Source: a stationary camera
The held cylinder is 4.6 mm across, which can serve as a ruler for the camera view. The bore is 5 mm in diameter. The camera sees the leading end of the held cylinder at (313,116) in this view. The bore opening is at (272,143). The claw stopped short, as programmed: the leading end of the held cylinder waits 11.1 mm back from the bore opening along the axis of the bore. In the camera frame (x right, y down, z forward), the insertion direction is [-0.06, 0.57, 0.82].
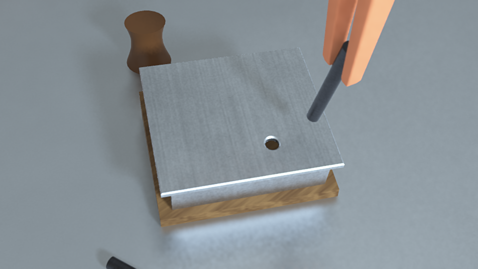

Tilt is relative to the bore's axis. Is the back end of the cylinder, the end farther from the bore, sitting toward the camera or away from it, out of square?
Toward the camera

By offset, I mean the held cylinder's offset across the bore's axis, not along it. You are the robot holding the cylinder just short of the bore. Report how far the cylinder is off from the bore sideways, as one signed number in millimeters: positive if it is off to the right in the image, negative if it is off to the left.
+11.3 mm

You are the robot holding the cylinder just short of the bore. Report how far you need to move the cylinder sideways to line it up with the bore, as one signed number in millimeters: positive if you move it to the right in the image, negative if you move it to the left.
-11.3 mm

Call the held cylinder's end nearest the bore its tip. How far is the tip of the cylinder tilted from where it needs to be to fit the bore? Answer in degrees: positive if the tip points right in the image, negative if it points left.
-6.5°

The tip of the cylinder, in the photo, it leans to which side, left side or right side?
left

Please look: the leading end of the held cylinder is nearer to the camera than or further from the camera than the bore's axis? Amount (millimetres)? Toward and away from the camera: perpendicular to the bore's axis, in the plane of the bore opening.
Further, 6.8 mm

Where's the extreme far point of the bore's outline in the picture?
(273,137)

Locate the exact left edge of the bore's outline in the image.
(265,141)

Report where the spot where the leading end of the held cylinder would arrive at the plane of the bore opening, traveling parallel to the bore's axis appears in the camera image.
(307,135)

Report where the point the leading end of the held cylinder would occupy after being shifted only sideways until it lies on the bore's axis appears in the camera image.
(276,124)
